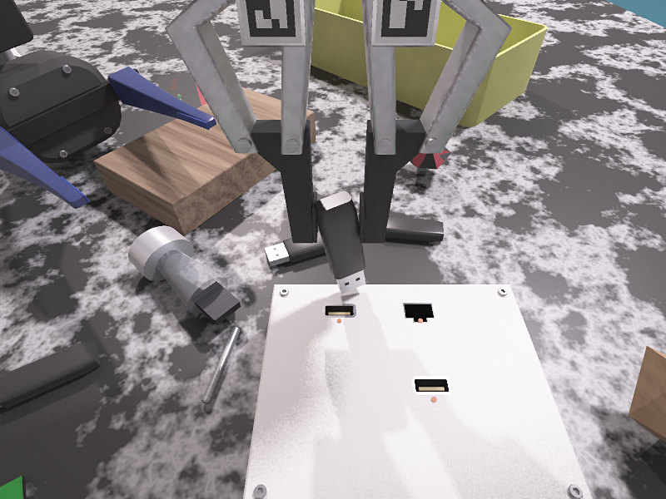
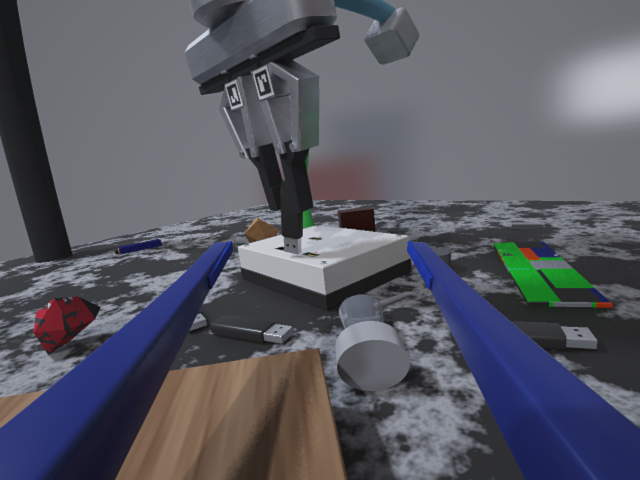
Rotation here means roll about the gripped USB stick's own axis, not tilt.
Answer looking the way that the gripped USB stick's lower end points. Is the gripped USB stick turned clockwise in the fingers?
No
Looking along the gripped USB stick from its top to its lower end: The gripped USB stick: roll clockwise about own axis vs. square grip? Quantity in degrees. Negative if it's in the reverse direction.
-22
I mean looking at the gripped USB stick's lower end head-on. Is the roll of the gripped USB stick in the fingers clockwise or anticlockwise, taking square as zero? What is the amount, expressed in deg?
Clockwise, 22°
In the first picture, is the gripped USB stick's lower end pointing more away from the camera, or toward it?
Away
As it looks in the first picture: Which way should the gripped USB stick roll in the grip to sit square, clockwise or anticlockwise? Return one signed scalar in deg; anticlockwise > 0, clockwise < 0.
-22
